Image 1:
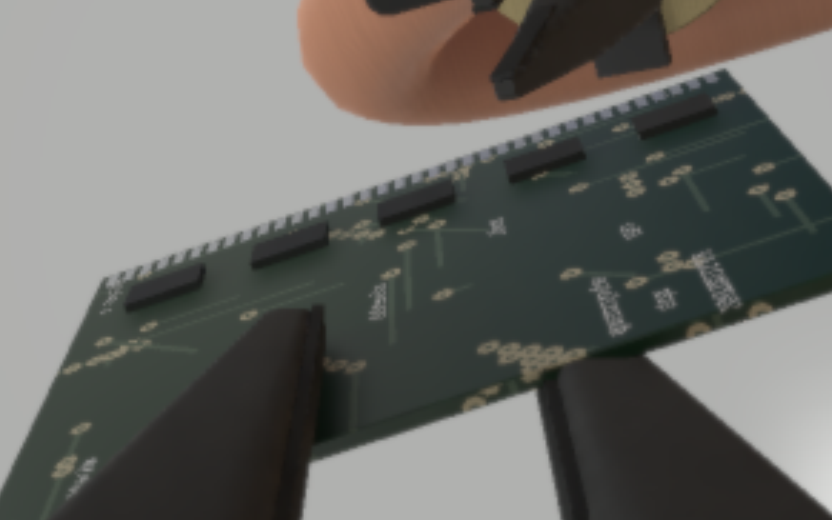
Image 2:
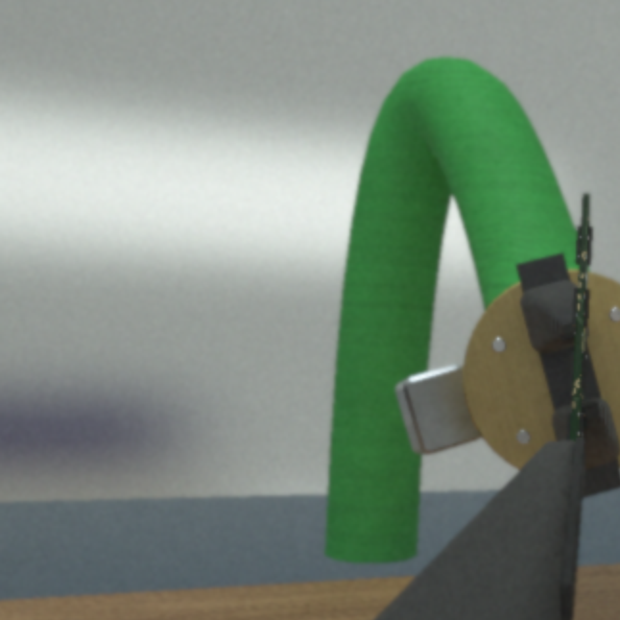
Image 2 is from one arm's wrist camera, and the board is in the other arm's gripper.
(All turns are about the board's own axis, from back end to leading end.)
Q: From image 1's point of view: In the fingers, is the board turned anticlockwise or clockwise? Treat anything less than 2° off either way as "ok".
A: Anticlockwise

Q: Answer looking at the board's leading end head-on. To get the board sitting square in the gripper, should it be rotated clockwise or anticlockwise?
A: Anticlockwise
